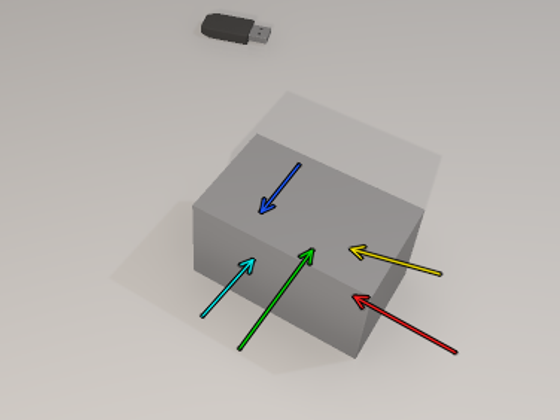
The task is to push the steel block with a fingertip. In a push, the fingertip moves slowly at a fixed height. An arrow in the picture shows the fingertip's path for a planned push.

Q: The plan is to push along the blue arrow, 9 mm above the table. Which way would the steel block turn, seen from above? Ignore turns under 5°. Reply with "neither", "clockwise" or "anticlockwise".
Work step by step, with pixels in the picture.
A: The push goes from (299, 164) to (261, 211).
In the picture, it goes mostly down.
The center of mass is at (303, 241). Projected to the push's height, it's at (301, 261).
The push's line passes left of the center of mass.
Pushing down, left of the center of mass, turns it counterclockwise.
Answer: anticlockwise
